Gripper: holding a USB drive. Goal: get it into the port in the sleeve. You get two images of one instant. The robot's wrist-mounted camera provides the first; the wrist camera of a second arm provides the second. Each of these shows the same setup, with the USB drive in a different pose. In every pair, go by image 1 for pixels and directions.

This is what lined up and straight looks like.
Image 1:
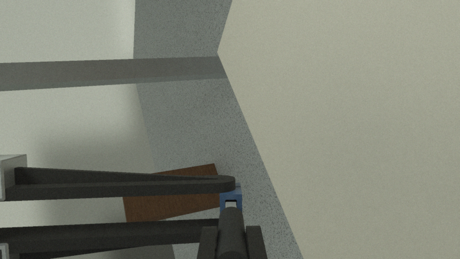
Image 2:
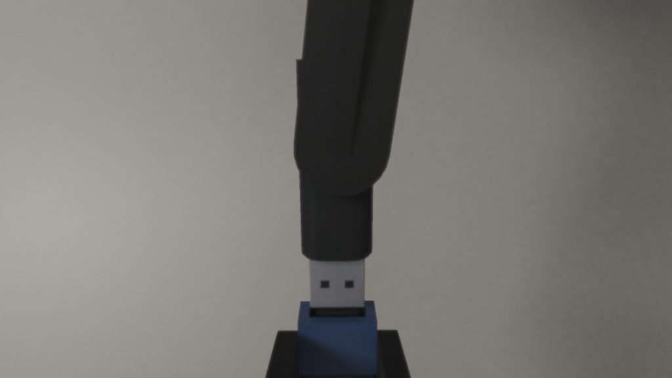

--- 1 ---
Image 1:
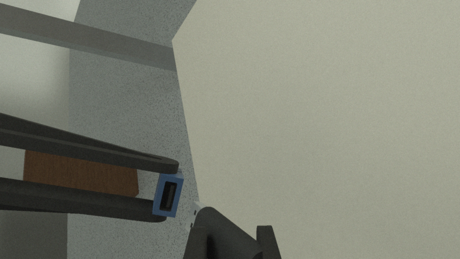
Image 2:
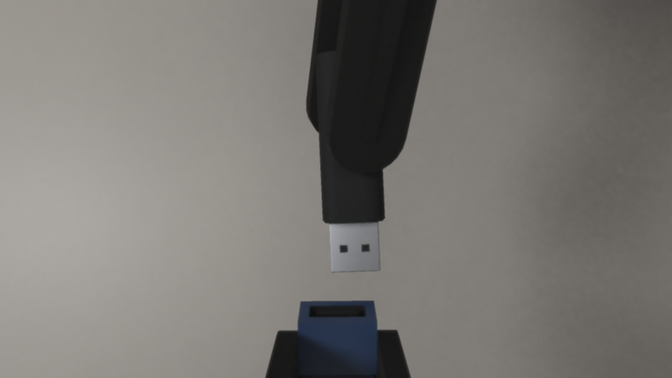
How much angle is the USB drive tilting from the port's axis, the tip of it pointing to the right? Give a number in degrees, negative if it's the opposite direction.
-14.6
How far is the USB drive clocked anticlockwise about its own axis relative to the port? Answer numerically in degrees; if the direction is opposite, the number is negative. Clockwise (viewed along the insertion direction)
-4.0
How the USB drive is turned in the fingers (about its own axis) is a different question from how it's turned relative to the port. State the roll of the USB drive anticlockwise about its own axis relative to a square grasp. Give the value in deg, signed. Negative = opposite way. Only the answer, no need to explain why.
-19.2
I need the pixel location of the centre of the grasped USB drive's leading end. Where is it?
[193, 215]
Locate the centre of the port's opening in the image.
[168, 196]
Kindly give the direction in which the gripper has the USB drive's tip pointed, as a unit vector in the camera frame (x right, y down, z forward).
[-0.45, -0.10, 0.89]
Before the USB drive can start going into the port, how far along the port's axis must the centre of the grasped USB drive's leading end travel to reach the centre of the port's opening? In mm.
4.6 mm

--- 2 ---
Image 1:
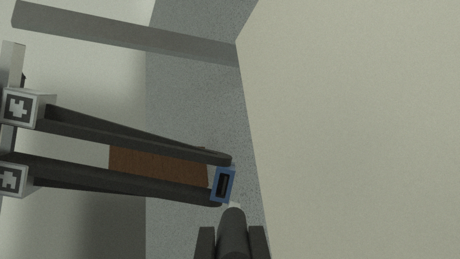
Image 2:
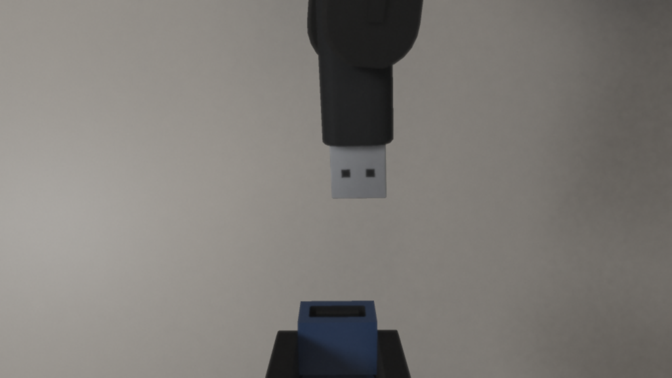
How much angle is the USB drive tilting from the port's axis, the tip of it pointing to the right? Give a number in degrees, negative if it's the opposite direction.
-0.2
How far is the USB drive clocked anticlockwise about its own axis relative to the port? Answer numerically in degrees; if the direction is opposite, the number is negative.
-5.9
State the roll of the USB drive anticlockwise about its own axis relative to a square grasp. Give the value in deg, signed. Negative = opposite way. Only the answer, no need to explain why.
-19.1
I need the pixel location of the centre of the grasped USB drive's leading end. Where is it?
[231, 215]
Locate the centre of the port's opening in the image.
[222, 185]
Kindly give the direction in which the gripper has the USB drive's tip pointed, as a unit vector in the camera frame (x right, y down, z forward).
[0.00, -0.06, 1.00]
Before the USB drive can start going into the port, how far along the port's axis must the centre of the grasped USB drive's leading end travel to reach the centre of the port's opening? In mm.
25.4 mm
